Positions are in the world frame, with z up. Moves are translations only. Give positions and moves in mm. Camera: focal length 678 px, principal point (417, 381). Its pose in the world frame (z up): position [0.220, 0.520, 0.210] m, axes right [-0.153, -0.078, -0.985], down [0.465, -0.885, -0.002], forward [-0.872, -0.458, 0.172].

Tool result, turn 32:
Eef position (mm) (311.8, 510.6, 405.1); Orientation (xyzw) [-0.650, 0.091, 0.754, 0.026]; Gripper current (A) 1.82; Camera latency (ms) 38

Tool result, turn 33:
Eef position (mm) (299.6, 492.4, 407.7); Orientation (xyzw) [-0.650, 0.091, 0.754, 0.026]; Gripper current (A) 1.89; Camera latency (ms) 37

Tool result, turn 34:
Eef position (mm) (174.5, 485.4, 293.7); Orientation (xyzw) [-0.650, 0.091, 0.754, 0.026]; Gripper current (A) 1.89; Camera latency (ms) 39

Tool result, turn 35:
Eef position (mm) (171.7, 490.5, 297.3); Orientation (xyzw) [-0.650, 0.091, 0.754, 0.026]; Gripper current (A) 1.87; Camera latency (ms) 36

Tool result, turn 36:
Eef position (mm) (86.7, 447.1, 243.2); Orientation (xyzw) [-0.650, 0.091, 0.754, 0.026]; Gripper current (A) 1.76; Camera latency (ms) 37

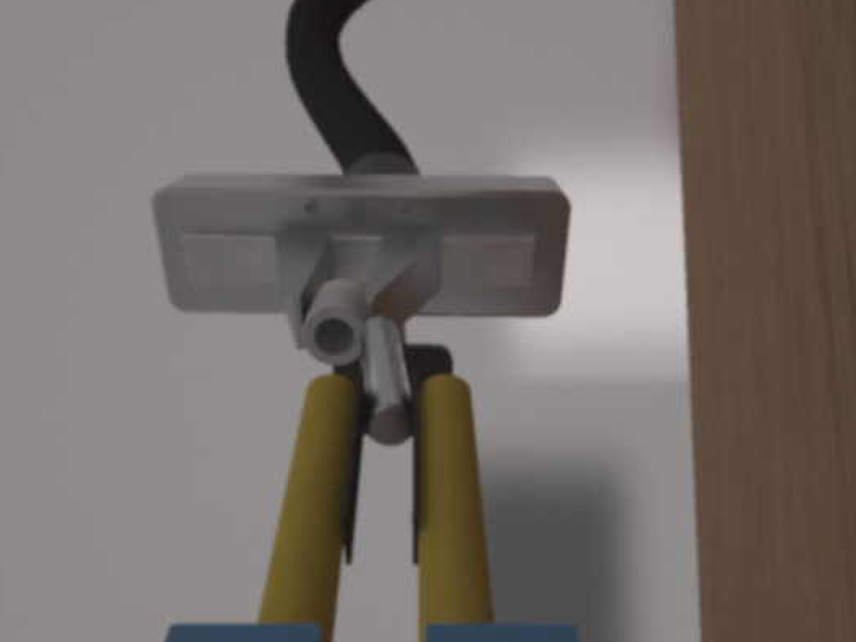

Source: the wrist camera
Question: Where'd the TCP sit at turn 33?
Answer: (299.6, 492.4, 407.7)

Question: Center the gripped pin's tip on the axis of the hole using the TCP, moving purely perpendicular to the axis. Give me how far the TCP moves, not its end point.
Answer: (1.9, -0.4, 12.4)
